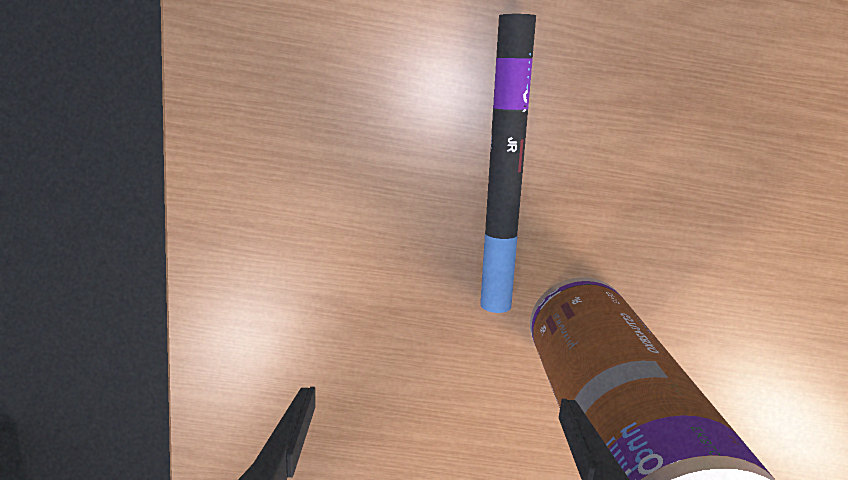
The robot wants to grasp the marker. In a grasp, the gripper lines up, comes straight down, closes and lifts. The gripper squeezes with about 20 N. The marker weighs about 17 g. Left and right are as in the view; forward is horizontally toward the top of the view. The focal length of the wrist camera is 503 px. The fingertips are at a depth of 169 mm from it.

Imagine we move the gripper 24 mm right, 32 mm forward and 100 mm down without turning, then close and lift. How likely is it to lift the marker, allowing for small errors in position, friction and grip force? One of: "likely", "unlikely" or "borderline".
likely

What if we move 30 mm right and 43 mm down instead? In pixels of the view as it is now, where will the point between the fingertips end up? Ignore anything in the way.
(507, 336)

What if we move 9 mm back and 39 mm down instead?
(435, 359)

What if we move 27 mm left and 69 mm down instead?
(376, 307)

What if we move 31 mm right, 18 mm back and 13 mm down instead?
(520, 421)
